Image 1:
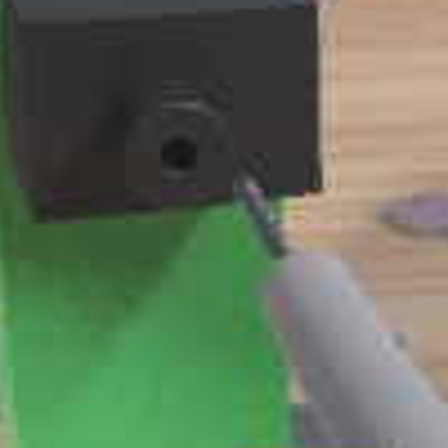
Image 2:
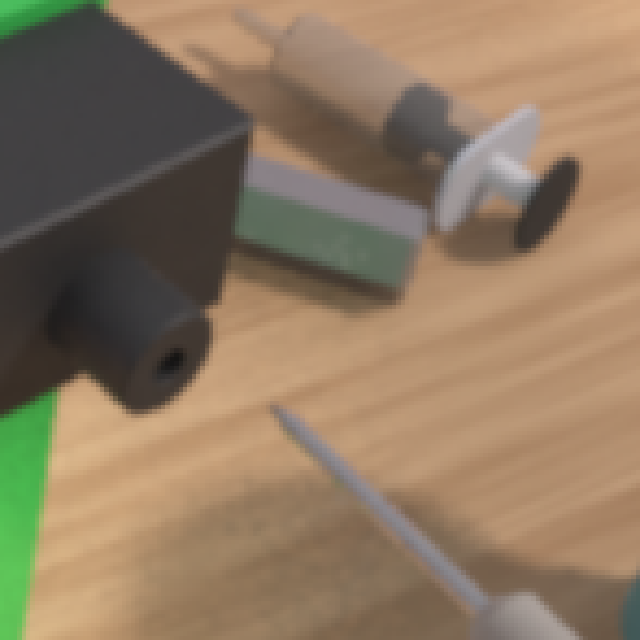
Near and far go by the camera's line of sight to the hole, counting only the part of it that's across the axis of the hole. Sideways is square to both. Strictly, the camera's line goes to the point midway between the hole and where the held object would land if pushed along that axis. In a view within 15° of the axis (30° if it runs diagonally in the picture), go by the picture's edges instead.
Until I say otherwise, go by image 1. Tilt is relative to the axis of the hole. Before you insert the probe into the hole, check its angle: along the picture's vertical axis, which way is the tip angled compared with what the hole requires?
Down

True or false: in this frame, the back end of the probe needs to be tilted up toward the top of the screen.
False

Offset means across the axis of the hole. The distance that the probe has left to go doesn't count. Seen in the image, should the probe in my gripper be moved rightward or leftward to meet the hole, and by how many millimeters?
Leftward, 4.2 mm

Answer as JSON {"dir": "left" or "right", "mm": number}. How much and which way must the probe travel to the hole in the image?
{"dir": "left", "mm": 4.2}

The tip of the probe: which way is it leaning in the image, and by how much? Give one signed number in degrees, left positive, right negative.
-6°
